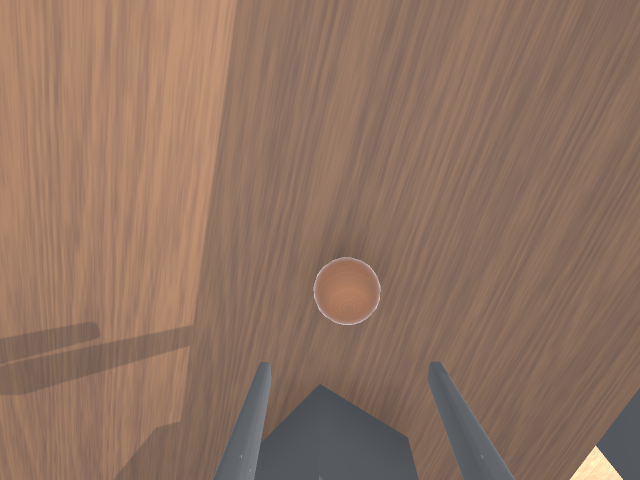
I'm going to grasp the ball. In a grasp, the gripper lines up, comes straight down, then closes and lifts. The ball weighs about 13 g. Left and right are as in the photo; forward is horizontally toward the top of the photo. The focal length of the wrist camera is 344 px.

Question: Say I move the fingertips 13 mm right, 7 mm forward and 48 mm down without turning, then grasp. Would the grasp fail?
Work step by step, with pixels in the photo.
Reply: Open fingertips: (309, 293) and (429, 292)
Their height above the table: 21 mm
Way in: clear.
The fingers overlap it by 14 mm from their tips.
Width at the pads: 33 mm
Once gripped, the pads press on it about 10° from head-on.
Weight: about 13 g
Center of mass: (346, 290), 1 mm horizontally from the middle of where it's gripped
The pads can hold that.
Answer: No

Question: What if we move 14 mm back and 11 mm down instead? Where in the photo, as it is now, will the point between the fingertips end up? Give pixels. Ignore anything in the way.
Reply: (346, 378)

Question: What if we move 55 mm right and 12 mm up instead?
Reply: (507, 396)
